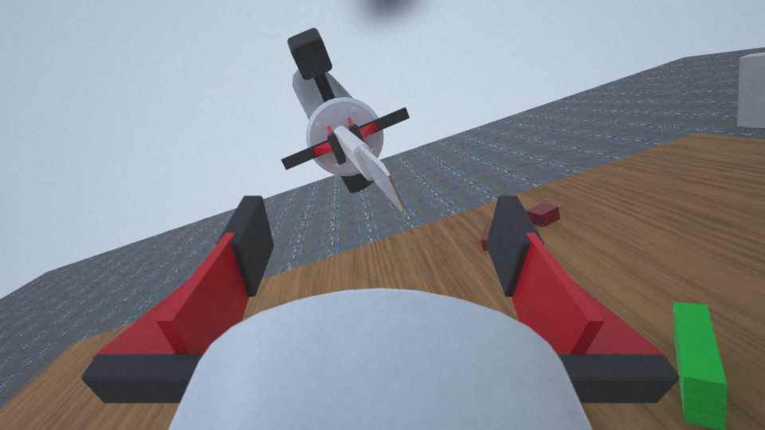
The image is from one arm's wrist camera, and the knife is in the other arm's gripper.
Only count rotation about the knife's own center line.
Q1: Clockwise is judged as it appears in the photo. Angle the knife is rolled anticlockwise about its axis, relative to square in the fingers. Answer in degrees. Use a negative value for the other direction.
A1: 4
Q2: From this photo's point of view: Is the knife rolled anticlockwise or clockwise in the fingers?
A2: Anticlockwise
